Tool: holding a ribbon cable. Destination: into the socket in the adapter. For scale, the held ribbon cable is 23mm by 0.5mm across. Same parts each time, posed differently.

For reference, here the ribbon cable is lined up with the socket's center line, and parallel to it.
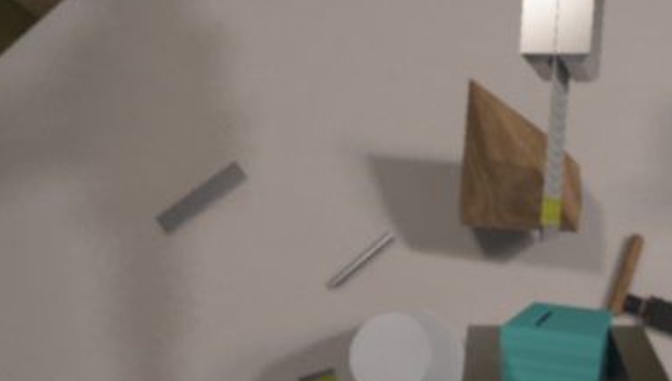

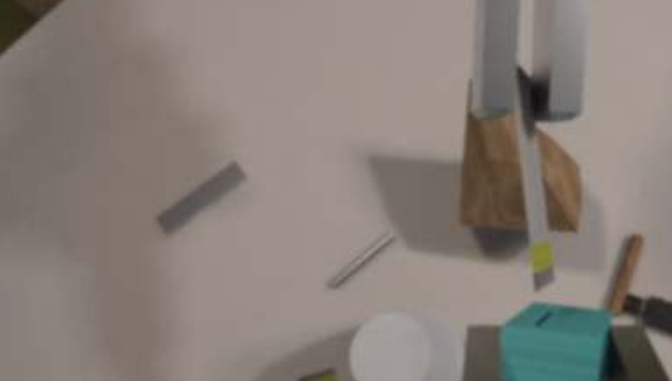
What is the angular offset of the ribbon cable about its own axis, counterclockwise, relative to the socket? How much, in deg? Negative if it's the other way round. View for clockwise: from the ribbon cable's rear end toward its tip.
0

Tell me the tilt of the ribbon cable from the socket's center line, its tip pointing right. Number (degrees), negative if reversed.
11

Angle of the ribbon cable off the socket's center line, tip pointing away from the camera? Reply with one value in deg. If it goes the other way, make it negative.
-2

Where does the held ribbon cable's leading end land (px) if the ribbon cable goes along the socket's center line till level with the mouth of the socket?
(543, 315)

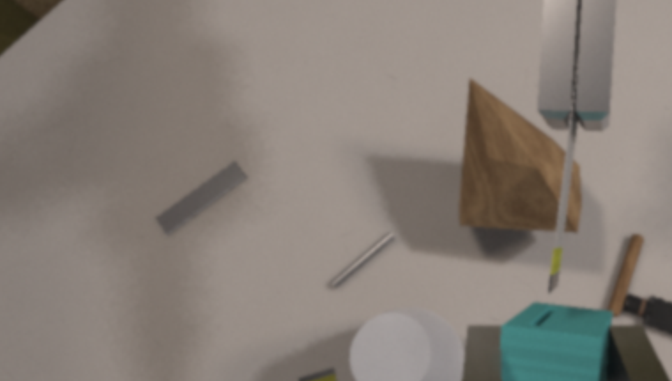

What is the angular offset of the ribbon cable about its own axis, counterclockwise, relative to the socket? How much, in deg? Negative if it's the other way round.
4

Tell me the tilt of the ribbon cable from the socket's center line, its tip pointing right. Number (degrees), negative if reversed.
-3

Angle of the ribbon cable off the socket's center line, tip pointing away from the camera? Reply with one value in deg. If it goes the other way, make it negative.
-3

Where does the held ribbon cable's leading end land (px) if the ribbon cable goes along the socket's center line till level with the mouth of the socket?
(551, 314)

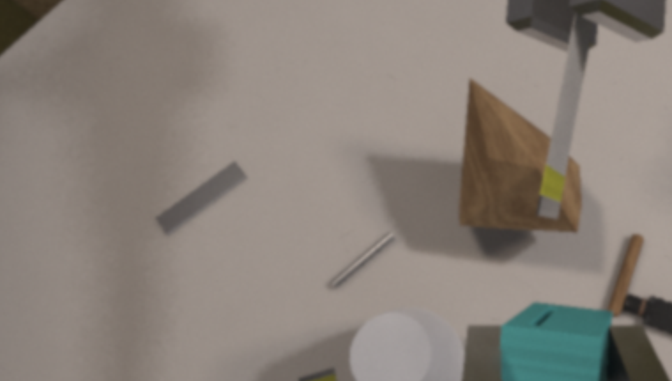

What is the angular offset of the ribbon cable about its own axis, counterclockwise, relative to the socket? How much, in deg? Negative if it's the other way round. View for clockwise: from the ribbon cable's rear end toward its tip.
0

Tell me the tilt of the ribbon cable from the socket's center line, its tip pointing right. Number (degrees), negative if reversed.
-7

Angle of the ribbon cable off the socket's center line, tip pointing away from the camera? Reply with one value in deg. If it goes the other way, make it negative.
-1

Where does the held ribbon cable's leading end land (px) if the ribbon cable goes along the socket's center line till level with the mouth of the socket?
(539, 327)

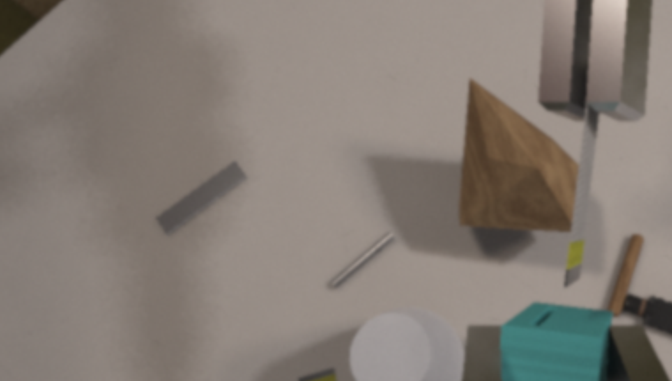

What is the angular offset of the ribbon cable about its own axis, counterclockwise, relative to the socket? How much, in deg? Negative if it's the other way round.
-1

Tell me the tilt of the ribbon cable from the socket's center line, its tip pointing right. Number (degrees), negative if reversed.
-3

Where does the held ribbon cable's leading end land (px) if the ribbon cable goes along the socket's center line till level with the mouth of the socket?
(570, 317)
